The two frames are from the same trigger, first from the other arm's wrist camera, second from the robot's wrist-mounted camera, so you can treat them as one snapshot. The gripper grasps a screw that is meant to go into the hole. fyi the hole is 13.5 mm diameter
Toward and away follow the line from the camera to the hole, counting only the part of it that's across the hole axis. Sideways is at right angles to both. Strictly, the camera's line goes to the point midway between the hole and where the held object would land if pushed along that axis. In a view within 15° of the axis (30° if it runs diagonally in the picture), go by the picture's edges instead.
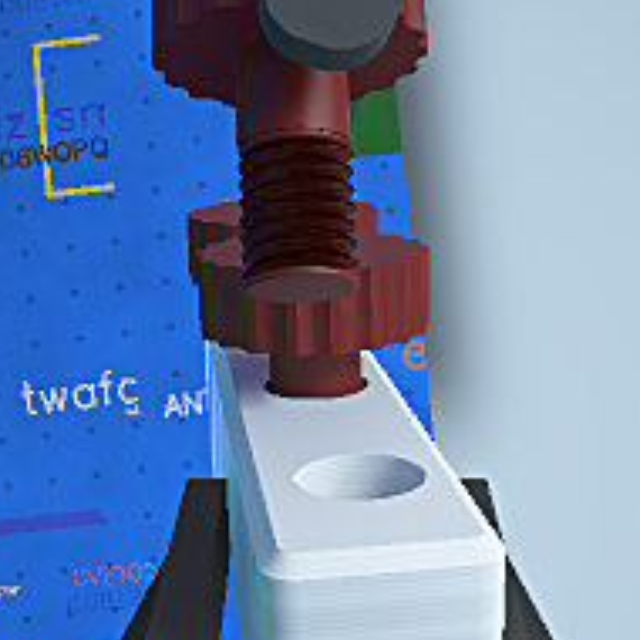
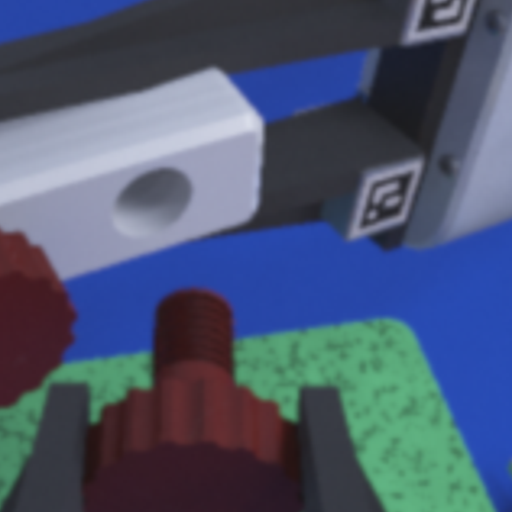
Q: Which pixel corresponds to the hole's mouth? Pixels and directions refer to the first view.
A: (360, 475)
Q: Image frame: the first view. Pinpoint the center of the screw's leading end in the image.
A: (301, 289)
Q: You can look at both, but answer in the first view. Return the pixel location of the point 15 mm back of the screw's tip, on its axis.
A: (294, 148)
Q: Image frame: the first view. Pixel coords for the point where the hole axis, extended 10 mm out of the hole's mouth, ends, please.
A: (359, 382)
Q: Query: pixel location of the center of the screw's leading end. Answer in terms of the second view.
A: (193, 313)
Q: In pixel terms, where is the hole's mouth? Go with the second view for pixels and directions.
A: (152, 202)
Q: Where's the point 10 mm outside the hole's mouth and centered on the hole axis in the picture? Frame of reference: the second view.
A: (180, 243)
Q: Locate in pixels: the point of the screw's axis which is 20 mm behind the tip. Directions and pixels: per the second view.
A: (192, 419)
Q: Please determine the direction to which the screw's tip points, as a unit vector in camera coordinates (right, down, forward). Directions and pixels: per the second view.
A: [0.00, -0.74, 0.68]
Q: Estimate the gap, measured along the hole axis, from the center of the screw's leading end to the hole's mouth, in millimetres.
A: 19.3
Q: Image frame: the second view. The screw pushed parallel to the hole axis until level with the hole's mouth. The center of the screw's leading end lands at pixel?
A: (139, 231)
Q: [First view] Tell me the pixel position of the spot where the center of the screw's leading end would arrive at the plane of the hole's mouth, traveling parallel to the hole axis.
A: (307, 472)
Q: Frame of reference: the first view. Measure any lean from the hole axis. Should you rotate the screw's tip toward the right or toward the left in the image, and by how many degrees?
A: Toward the left, 1.6°
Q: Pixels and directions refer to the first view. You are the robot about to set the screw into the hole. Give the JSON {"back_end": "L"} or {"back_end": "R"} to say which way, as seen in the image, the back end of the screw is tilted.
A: {"back_end": "L"}
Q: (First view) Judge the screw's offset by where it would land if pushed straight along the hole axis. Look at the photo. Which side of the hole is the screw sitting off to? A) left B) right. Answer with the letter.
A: A
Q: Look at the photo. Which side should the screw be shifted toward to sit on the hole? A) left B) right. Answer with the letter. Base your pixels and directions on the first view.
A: B
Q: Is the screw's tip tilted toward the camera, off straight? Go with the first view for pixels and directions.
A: Yes.
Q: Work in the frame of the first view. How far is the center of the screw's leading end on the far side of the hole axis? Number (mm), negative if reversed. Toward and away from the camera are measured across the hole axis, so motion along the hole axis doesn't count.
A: +1.5
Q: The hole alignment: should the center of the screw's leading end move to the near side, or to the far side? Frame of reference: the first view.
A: near side
